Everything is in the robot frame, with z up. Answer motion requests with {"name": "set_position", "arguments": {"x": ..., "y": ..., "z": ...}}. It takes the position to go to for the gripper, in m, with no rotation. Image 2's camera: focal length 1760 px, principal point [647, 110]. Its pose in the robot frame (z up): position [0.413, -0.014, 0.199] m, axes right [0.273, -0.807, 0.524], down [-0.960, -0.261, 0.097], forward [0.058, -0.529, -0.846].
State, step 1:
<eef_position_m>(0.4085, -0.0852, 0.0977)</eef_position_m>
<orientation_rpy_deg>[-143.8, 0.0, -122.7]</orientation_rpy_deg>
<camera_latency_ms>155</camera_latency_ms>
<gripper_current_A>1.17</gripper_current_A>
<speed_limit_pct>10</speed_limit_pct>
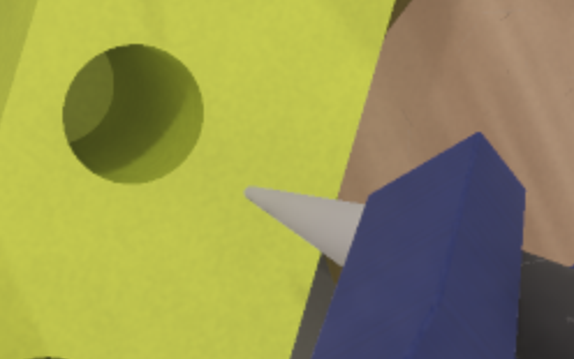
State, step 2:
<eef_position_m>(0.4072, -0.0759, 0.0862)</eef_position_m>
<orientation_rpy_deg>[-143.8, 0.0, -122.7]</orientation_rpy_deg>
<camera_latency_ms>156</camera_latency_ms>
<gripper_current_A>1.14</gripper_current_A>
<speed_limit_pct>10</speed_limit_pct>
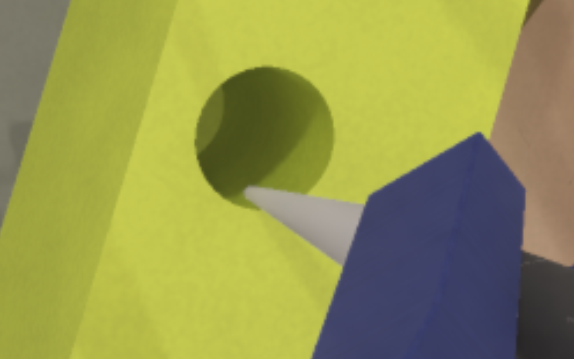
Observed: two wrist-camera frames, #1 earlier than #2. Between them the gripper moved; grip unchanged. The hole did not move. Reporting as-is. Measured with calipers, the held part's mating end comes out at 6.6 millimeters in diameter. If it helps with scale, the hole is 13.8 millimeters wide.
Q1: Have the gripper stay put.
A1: {"name": "set_position", "arguments": {"x": 0.4072, "y": -0.0759, "z": 0.0862}}

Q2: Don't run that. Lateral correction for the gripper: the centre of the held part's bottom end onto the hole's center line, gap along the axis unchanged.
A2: {"name": "set_position", "arguments": {"x": 0.4125, "y": -0.0760, "z": 0.0862}}

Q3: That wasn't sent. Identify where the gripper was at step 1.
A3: (0.4085, -0.0852, 0.0977)

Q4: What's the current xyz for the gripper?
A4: (0.4072, -0.0759, 0.0862)
